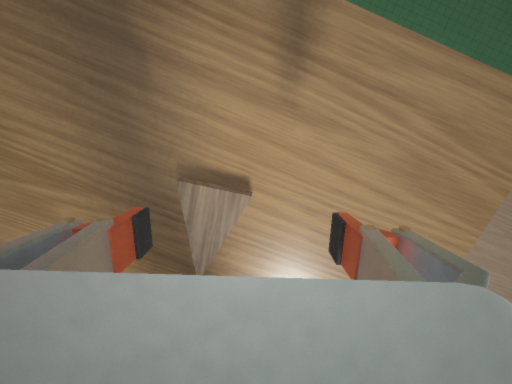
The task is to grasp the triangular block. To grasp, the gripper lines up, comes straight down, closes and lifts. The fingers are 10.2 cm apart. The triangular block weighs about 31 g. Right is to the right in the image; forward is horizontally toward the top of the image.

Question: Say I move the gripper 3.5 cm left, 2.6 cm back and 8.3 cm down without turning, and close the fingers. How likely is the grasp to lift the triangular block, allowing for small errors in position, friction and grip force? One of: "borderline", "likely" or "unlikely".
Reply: likely
